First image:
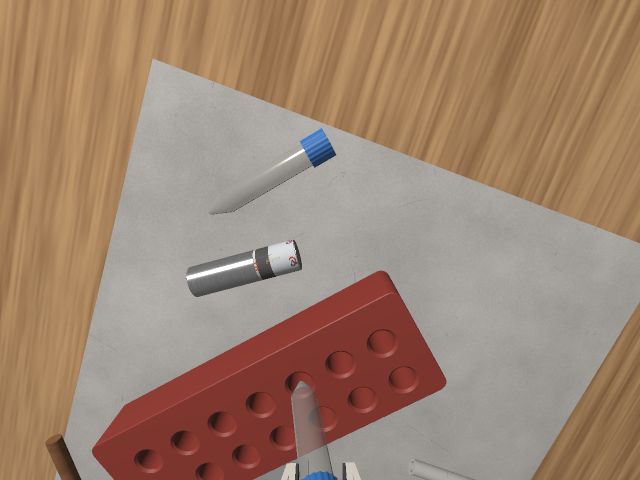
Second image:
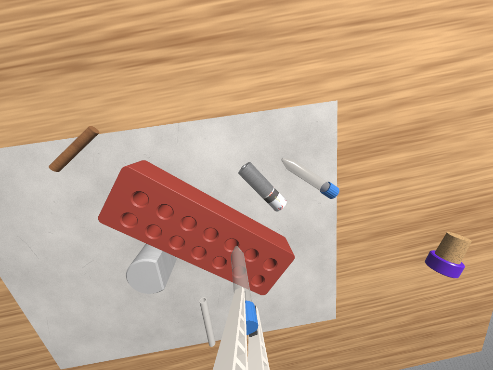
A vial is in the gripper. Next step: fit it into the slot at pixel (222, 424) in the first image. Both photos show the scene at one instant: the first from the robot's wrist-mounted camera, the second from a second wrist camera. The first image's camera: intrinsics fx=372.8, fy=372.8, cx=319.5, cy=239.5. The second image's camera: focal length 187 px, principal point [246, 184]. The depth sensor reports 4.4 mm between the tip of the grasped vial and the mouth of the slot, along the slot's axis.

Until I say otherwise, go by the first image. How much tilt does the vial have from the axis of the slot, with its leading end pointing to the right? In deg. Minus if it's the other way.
-7.8
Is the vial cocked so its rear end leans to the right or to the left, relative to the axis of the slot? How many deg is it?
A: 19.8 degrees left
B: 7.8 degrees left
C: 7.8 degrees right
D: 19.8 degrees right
C
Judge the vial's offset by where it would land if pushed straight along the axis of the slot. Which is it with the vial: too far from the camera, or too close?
Too close to the camera, 31.0 mm.
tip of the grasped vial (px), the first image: [301, 383]
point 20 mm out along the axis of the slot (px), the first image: [209, 461]
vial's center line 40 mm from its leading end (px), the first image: [314, 461]
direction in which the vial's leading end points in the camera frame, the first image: [-0.14, -0.25, 0.96]
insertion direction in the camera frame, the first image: [-0.01, -0.24, 0.97]
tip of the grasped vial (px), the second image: [236, 247]
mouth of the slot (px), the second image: [188, 223]
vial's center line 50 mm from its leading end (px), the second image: [244, 308]
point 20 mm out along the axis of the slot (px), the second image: [182, 237]
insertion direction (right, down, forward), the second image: [-0.08, -0.29, 0.96]
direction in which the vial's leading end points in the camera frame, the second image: [-0.14, -0.40, 0.91]
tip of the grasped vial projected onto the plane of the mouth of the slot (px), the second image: [236, 244]
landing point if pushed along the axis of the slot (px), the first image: [302, 377]
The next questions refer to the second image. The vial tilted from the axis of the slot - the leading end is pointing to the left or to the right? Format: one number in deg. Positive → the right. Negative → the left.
-4.8
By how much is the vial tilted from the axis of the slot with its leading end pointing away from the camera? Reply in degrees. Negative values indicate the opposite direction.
-6.3
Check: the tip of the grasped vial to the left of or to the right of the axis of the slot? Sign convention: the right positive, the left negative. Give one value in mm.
40.9
